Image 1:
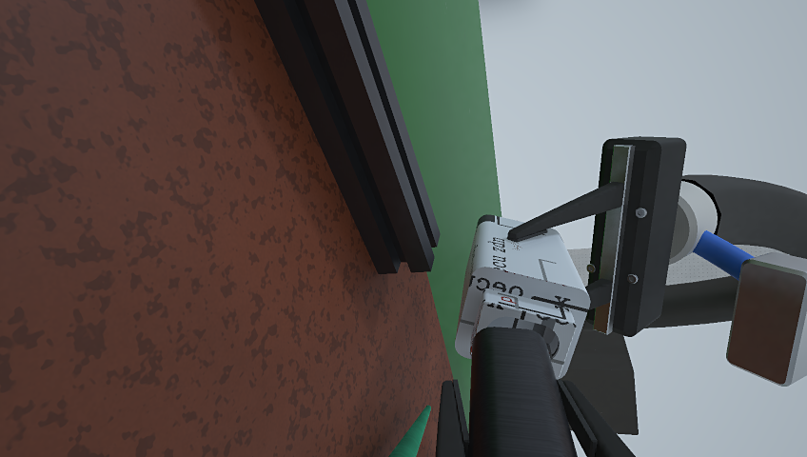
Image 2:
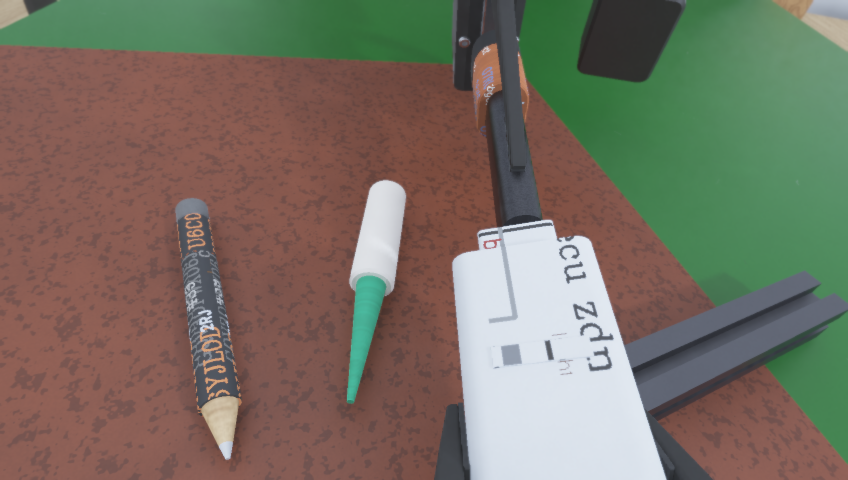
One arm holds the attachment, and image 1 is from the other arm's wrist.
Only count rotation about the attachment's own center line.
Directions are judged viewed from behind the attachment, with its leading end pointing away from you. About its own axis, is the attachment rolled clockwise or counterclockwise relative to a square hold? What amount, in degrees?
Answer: counterclockwise, 11°
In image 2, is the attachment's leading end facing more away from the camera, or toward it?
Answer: away
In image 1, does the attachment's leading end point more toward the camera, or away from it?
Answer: toward
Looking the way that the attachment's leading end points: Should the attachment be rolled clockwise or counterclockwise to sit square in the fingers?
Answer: clockwise
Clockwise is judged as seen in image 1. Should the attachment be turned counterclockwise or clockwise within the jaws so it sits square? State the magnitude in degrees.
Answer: counterclockwise, 11°
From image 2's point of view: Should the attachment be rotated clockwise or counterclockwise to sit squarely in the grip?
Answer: clockwise
